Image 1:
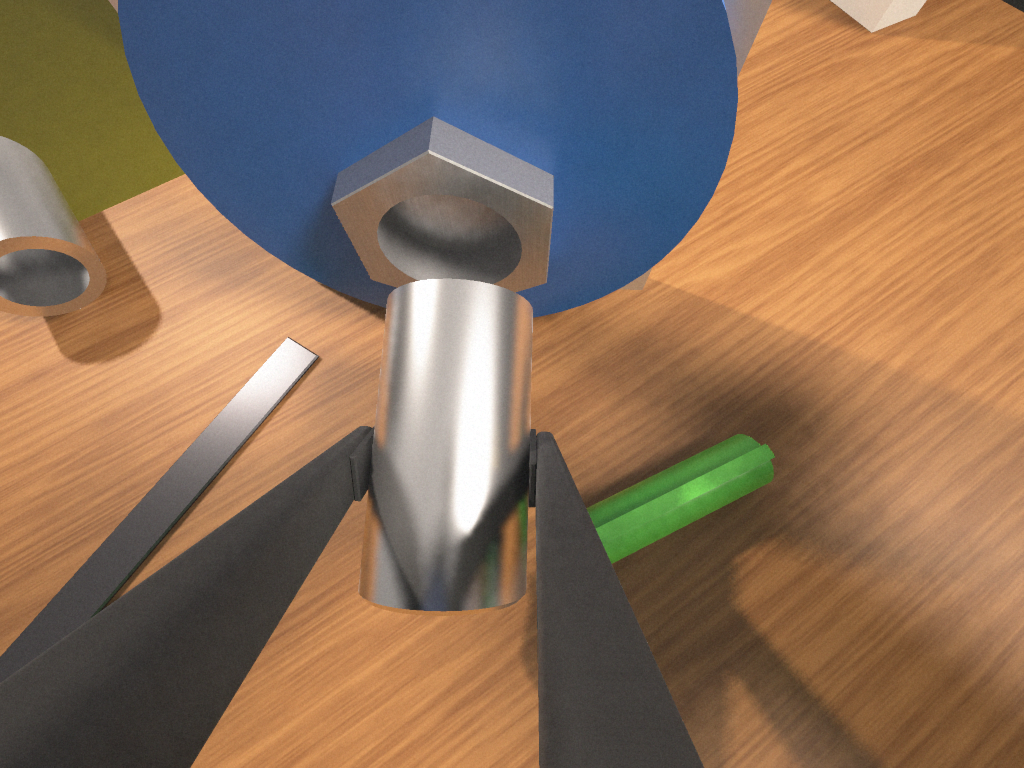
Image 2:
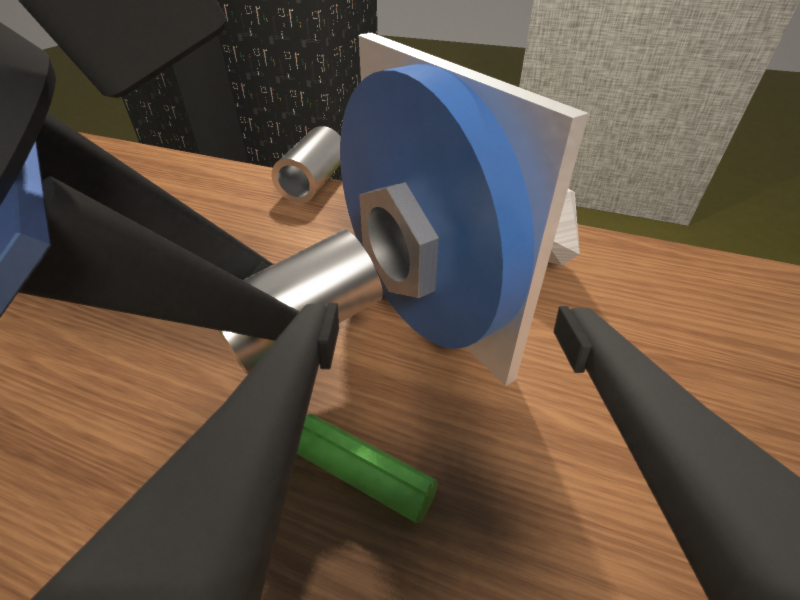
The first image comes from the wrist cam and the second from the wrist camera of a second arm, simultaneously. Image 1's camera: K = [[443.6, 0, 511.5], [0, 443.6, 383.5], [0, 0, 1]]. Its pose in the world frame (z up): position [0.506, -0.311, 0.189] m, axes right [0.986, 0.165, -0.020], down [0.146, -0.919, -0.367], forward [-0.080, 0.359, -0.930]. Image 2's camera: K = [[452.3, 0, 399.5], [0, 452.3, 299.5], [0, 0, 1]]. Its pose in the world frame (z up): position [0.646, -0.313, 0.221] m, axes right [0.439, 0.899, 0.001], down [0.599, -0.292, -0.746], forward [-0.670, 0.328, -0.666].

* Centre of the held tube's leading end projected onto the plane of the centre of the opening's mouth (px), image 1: [466, 255]
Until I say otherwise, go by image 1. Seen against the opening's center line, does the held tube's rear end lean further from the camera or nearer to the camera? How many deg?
9.1 deg further
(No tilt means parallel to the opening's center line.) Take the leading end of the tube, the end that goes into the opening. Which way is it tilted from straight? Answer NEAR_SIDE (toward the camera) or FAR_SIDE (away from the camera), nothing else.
NEAR_SIDE
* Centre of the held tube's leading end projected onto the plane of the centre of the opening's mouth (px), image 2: [392, 253]
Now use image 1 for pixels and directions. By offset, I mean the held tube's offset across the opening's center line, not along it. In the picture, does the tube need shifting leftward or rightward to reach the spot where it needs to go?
It needs shifting leftward.
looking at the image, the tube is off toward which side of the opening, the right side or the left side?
the right side
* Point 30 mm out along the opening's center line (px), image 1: [440, 346]
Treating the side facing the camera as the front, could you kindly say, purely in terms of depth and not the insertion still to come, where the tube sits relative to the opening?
Behind it
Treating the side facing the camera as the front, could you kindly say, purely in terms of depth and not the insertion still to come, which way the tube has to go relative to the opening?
Toward the front
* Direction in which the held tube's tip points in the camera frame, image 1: [0.03, -0.98, 0.21]
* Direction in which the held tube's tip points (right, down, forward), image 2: [0.82, -0.48, 0.30]
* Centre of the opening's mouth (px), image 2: [387, 245]
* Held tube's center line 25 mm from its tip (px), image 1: [455, 402]
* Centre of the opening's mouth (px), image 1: [450, 248]
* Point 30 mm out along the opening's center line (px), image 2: [334, 264]
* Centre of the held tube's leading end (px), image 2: [361, 265]
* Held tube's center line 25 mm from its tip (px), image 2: [315, 289]
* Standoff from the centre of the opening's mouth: 18.0 mm
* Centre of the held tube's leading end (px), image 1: [461, 310]
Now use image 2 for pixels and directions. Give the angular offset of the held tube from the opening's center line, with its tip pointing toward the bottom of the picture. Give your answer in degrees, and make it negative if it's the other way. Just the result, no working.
-7.1
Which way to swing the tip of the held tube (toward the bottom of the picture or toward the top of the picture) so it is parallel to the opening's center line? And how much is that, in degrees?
7.1 deg down
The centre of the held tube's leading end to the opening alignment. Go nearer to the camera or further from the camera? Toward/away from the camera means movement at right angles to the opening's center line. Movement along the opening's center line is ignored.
Further
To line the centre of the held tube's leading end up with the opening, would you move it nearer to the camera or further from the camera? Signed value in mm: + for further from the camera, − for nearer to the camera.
+1.4
